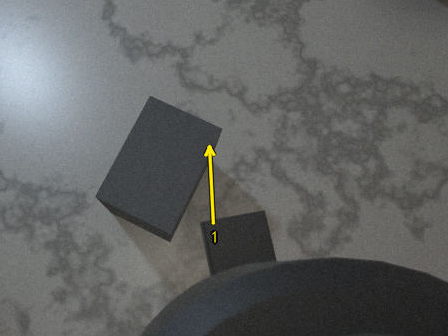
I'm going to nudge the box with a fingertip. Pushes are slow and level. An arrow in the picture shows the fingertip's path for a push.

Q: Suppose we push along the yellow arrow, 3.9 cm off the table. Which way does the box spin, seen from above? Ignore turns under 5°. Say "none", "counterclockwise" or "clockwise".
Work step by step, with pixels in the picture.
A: The push goes from (213, 223) to (209, 146).
In the picture, it goes mostly up.
The center of mass is at (161, 175).
The push's line passes right of the center of mass.
Pushing up, right of the center of mass, turns it counterclockwise.
Answer: counterclockwise
